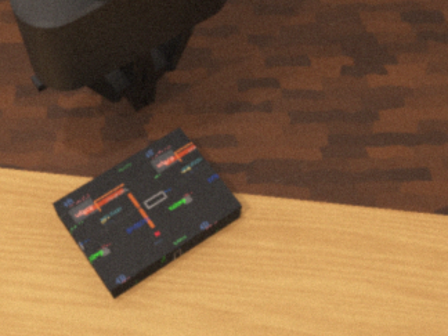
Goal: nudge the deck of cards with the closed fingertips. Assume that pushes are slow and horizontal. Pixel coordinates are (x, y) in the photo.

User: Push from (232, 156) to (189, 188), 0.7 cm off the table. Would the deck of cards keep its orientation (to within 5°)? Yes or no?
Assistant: Yes
